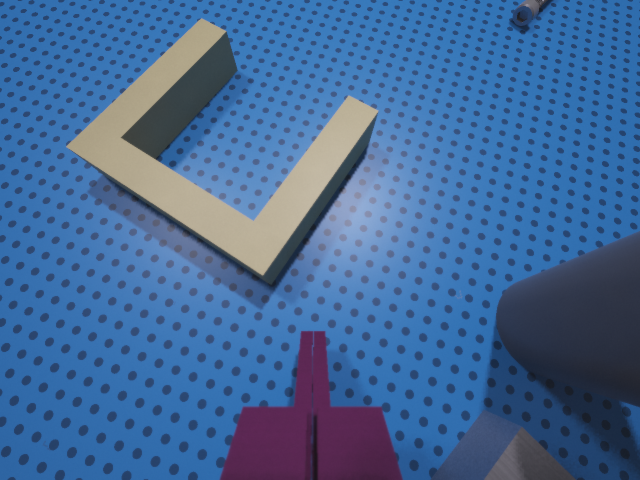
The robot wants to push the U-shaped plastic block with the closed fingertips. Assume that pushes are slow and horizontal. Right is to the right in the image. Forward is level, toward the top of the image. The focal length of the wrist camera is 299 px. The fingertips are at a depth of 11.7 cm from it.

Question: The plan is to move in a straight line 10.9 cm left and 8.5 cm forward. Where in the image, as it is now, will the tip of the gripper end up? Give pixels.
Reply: [81, 162]

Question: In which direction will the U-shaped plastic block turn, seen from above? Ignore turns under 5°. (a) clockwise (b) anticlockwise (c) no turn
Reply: c

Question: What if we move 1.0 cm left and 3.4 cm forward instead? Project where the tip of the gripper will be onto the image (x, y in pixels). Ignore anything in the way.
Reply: [290, 270]

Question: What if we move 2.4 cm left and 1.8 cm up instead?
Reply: [241, 361]

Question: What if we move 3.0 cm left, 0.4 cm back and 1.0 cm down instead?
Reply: [242, 364]
